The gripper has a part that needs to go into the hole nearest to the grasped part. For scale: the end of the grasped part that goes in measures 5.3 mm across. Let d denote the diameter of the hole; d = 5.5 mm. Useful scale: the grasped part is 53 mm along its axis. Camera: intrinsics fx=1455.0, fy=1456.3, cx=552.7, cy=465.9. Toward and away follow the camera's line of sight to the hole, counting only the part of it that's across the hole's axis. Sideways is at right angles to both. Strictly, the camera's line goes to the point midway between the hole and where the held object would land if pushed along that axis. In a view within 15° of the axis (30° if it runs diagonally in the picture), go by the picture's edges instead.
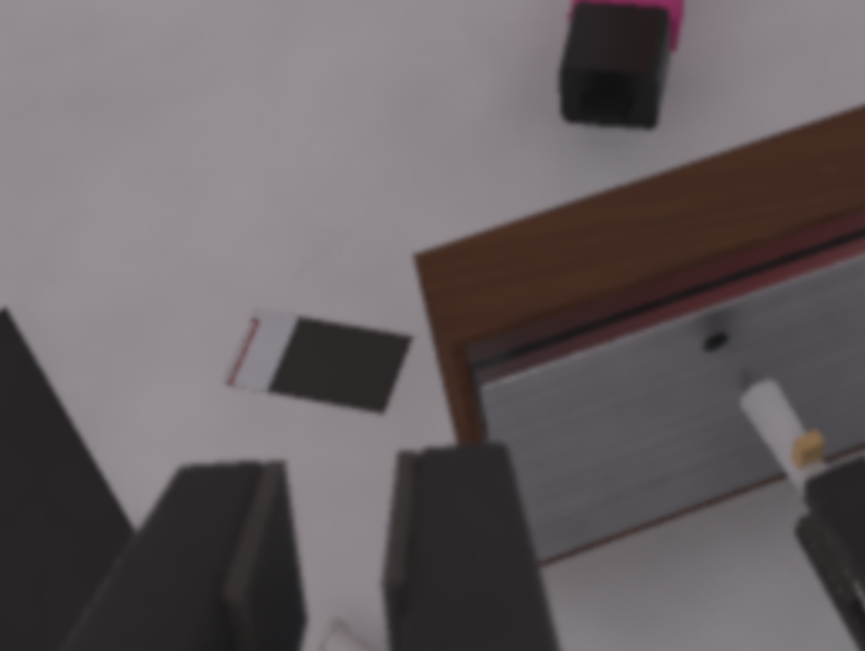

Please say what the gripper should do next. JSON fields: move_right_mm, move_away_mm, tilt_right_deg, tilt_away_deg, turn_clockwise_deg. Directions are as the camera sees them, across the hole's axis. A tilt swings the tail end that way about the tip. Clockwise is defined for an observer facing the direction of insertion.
{"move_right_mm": -2.1, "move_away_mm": -8.1, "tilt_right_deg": -3, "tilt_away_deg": -1, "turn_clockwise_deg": 0}
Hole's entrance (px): [715, 342]
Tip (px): [743, 370]
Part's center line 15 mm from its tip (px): [782, 431]
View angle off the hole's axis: 58°
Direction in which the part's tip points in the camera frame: [-0.41, -0.77, 0.49]
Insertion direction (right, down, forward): [-0.35, -0.79, 0.50]
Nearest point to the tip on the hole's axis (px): [723, 357]
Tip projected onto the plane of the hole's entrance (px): [736, 356]
